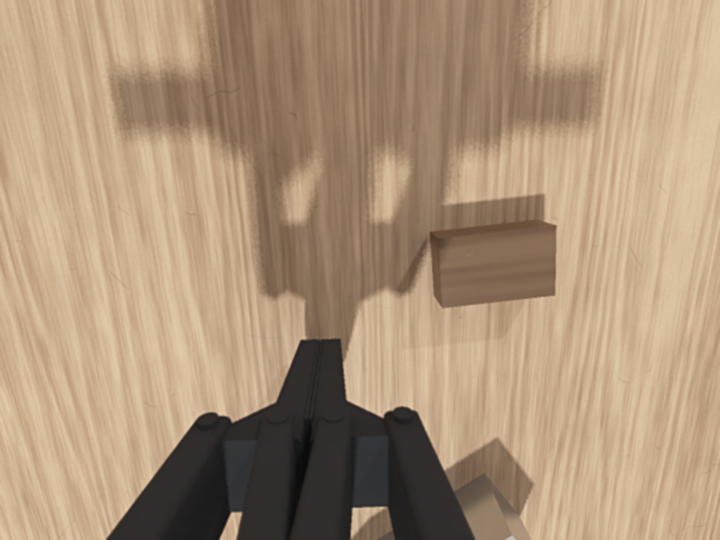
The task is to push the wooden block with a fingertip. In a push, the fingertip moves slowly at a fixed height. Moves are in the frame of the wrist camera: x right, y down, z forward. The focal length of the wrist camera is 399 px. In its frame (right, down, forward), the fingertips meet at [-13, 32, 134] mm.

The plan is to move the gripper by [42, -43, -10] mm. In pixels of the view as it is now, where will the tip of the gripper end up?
[453, 234]

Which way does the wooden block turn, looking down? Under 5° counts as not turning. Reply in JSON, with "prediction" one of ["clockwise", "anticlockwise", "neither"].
{"prediction": "clockwise"}
